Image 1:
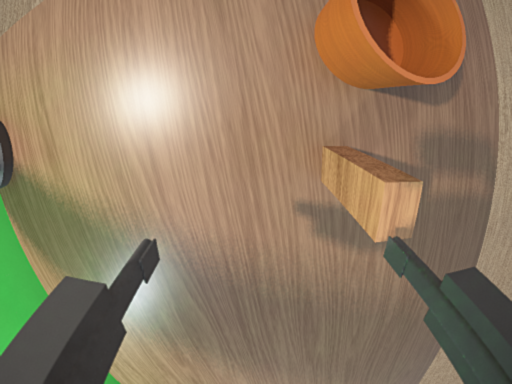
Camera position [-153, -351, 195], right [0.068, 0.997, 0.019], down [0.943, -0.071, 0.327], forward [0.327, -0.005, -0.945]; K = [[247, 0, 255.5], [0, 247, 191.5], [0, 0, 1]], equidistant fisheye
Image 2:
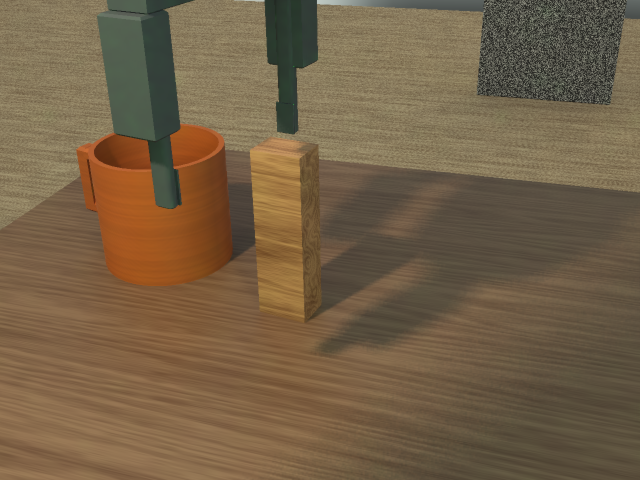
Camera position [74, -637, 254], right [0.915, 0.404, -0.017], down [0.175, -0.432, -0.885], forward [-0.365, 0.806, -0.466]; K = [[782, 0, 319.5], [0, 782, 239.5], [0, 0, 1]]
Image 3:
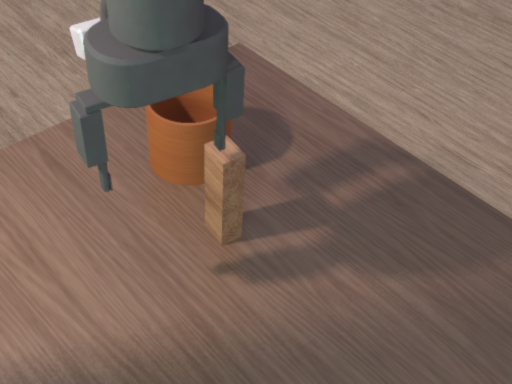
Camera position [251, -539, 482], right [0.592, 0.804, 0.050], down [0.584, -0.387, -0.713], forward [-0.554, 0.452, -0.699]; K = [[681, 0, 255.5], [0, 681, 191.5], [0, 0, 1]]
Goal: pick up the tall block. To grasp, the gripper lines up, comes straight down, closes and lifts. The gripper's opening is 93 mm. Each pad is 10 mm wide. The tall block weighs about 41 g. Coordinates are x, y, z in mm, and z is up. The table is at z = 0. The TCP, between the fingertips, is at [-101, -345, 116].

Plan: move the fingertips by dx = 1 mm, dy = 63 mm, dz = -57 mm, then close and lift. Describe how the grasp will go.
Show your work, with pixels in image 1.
Open fingertips: [294, 192] and [421, 192]
Their height above the table: 59 mm
Way in: clear.
The fingers overlap it by 43 mm from their tips.
Width at the pads: 22 mm
Once gripped, the pads press on it head-on.
Weight: about 41 g
Center of mass: [358, 181], 5 mm horizontally from the middle of where it's gripped
The pads can hold that.
Answer: It's held firmly, and lifts cleanly.

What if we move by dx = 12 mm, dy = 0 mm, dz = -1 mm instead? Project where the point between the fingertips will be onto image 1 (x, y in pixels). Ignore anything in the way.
[277, 275]

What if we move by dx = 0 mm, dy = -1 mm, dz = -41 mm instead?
[267, 209]

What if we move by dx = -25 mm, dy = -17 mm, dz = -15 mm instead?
[227, 180]

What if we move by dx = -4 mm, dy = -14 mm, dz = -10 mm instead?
[240, 232]
